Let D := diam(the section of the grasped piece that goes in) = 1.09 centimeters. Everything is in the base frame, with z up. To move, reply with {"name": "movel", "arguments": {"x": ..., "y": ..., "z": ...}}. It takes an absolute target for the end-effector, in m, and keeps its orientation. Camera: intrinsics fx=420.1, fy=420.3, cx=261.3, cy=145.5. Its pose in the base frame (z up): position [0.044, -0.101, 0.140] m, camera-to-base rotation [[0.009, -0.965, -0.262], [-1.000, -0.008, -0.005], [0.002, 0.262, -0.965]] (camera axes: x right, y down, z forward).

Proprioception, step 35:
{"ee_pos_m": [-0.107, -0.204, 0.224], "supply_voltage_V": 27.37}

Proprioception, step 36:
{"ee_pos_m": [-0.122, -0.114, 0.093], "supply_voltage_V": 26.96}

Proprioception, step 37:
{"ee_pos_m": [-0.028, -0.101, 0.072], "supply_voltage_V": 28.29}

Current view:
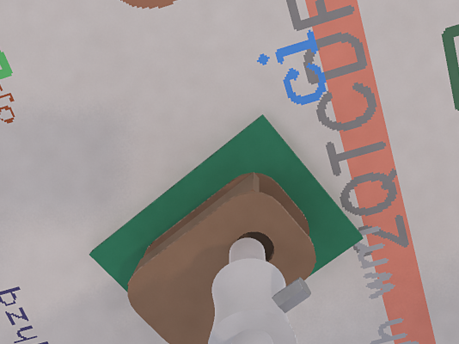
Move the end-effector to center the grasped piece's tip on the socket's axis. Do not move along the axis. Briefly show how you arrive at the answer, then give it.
Now at [-0.028, -0.101, 0.072]
Move by [0.000, -0.002, 0.000]
x: -0.028 + 0.000 = -0.028
y: -0.101 - 0.002 = -0.103
z: 0.072 + 0.000 = 0.072
So: {"name": "movel", "arguments": {"x": -0.028, "y": -0.103, "z": 0.072}}

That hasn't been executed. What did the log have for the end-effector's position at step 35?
[-0.107, -0.204, 0.224]

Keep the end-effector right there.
{"name": "movel", "arguments": {"x": -0.028, "y": -0.101, "z": 0.072}}
